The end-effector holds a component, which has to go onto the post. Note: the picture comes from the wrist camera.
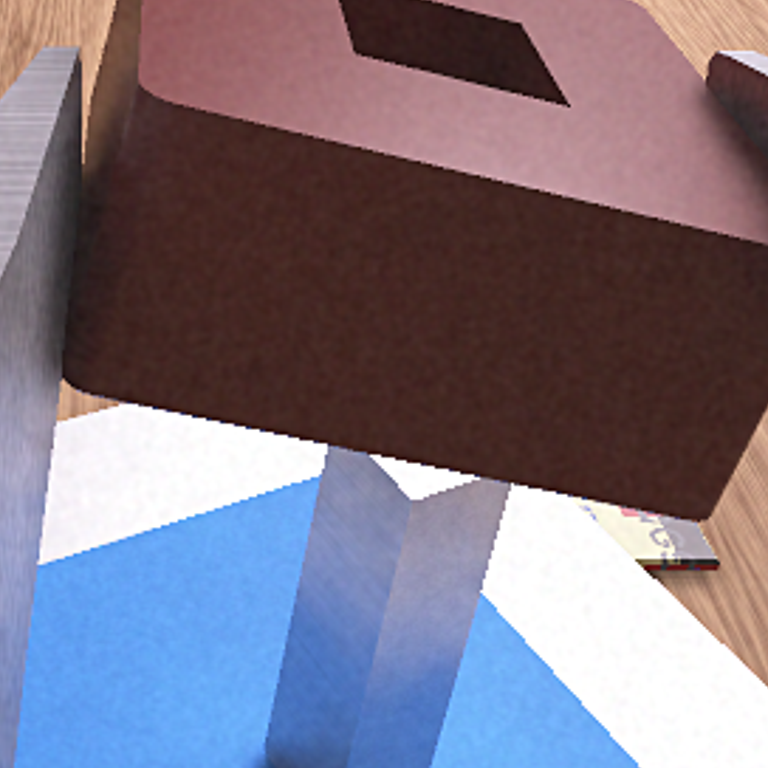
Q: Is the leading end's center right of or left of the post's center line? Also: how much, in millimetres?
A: left, 8.9 mm
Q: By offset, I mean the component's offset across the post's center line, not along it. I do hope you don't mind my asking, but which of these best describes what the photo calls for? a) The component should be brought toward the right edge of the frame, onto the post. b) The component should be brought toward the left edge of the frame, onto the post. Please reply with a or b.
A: a
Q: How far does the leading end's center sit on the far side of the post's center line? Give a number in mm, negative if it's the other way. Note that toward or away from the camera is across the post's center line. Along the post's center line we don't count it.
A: -15.9
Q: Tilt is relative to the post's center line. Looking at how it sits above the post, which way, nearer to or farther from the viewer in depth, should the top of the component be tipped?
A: Toward the viewer
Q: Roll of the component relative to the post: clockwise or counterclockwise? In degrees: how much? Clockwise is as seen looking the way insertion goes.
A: clockwise, 30 deg
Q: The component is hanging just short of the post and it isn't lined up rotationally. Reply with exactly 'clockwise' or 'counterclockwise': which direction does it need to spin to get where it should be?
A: counterclockwise
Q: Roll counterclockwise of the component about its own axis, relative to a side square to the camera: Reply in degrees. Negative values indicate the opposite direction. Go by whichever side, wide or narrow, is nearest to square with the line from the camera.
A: 17
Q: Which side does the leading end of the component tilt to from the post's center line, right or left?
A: left
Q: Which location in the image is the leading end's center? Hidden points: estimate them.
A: (356, 277)
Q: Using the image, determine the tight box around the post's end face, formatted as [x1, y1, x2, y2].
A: [333, 383, 518, 500]
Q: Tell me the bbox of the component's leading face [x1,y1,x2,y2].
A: [54, 92, 720, 530]
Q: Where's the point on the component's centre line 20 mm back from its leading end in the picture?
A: (438, 54)
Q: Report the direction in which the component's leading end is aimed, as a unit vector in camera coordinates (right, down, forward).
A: [-0.26, 0.88, 0.39]
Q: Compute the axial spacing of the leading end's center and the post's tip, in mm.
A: 26.4 mm
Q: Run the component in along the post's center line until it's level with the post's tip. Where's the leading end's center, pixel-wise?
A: (304, 524)
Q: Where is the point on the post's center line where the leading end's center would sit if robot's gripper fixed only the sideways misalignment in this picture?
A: (482, 207)
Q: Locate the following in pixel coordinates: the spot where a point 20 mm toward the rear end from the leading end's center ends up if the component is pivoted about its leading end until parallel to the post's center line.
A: (403, 53)
